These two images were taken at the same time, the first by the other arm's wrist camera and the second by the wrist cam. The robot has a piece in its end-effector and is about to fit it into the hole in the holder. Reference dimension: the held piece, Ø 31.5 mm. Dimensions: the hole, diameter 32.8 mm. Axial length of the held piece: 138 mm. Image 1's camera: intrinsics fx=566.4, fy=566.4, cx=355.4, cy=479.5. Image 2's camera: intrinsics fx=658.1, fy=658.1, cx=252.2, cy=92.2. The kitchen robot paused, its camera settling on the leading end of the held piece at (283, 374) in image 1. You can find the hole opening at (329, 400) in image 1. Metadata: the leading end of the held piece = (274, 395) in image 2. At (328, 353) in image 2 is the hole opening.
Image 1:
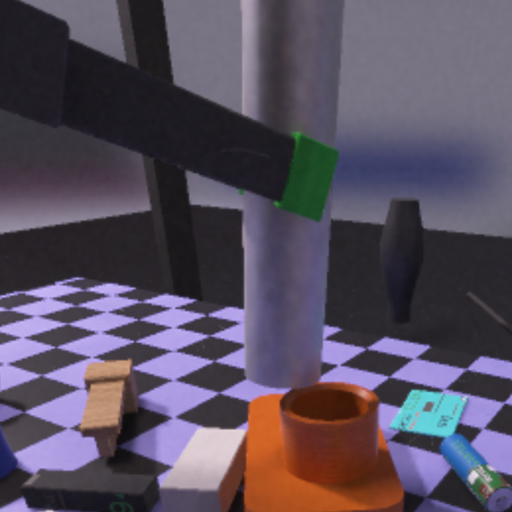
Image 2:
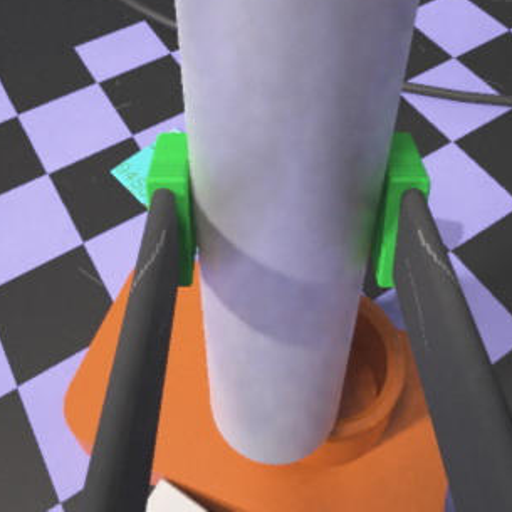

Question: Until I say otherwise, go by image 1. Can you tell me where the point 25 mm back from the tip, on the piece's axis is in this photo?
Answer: (284, 314)
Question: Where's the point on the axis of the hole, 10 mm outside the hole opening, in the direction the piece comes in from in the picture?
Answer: (329, 378)
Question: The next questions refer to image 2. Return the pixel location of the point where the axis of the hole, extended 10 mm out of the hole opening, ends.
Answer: (331, 337)
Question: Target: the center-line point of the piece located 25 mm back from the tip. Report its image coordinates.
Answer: (277, 345)
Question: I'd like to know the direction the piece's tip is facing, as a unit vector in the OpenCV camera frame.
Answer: [0.00, 0.75, 0.66]
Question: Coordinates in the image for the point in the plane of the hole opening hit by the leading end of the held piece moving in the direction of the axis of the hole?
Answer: (273, 407)
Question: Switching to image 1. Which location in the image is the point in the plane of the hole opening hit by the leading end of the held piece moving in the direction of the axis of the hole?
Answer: (284, 393)
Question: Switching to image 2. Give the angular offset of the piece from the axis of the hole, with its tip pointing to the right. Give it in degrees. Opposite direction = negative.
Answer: 1
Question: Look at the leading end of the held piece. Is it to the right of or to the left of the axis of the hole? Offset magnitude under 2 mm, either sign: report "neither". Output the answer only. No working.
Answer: Left
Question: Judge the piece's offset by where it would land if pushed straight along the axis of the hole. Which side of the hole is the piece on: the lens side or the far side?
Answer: the lens side
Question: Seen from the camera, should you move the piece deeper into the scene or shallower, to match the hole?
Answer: Deeper
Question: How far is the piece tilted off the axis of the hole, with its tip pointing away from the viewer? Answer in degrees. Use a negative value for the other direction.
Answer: -5
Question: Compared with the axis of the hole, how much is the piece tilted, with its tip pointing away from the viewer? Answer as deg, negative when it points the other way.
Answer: -5
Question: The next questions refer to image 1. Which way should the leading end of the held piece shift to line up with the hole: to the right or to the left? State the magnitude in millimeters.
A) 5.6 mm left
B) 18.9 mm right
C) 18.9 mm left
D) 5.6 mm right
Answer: B
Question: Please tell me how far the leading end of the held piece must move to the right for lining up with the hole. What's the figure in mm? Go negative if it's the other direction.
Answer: 18.9
